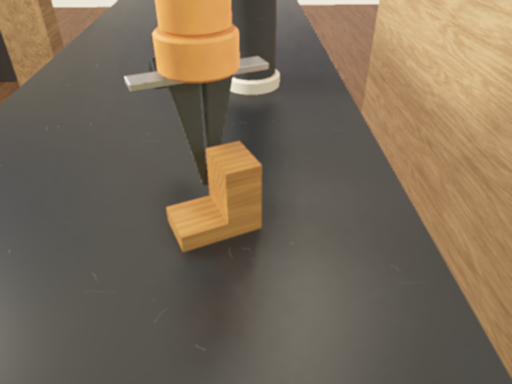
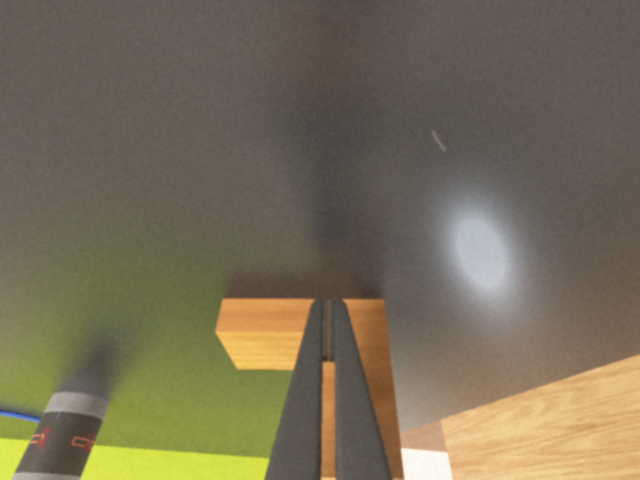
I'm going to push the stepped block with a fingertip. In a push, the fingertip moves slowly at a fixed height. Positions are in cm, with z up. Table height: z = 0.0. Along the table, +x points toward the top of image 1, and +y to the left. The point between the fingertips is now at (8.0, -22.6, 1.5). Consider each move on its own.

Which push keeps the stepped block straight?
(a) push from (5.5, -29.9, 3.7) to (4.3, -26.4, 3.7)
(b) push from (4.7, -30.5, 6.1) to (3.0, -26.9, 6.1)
(a)

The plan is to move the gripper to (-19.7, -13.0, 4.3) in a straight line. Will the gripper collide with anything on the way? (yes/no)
yes

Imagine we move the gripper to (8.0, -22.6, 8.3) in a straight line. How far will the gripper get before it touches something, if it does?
All the way

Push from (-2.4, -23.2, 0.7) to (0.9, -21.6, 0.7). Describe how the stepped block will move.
It slides, and turns clockwise by about 15° (seen from above).

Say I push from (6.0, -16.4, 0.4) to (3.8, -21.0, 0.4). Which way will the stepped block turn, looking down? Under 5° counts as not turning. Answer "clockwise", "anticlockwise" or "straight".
anticlockwise

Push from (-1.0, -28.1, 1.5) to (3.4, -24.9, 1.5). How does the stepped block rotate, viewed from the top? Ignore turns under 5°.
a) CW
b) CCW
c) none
c
